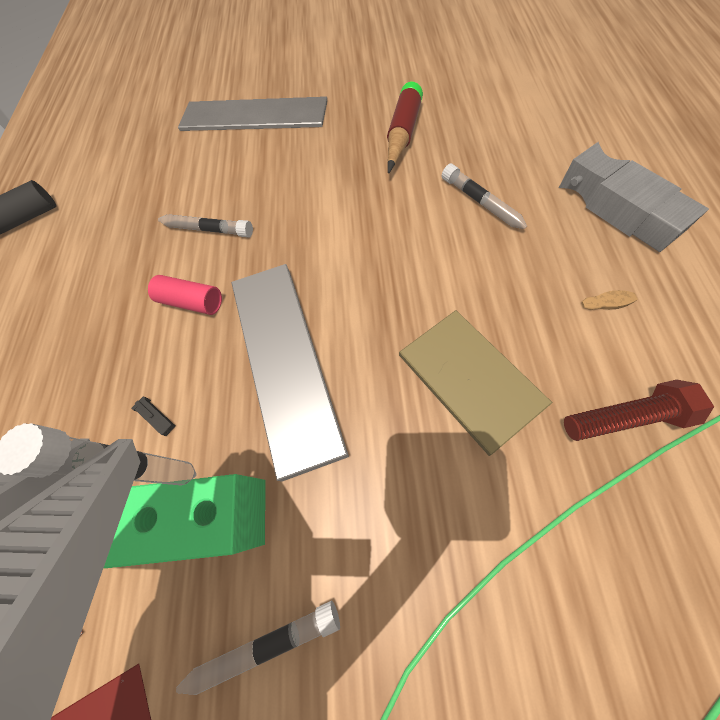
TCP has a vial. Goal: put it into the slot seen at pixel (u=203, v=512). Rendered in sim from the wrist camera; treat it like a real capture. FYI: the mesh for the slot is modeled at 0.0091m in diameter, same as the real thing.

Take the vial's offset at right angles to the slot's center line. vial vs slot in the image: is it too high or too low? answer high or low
high

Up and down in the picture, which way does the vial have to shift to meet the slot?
Down

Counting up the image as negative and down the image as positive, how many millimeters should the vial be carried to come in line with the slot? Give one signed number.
+13.3 mm

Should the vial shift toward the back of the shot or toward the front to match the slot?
Toward the front

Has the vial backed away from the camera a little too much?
Yes
